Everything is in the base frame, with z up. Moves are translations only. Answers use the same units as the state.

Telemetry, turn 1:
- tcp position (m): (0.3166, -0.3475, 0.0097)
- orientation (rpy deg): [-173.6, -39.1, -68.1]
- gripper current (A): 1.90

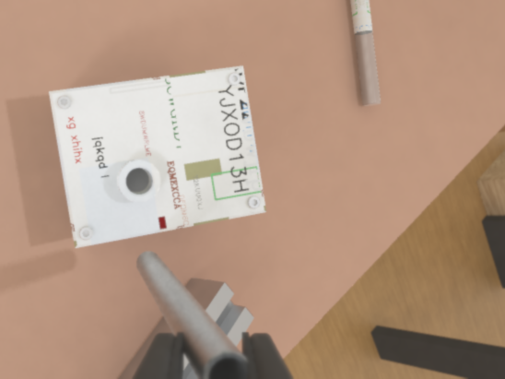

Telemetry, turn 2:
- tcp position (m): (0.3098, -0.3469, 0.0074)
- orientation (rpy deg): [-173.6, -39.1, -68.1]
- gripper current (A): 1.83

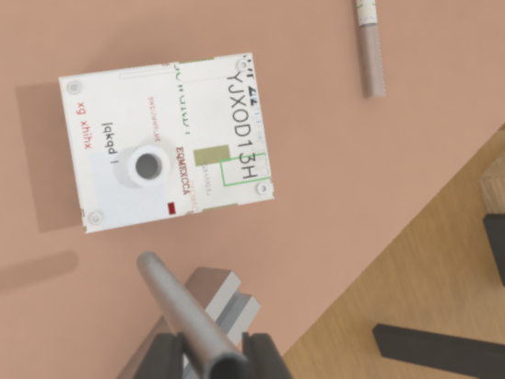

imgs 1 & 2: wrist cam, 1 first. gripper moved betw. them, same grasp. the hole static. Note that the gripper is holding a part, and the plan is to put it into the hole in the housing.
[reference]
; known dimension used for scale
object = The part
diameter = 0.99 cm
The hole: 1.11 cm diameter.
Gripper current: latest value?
1.83 A
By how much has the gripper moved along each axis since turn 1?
(-0.0068, 0.0006, -0.0023)
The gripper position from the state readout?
(0.3098, -0.3469, 0.0074)
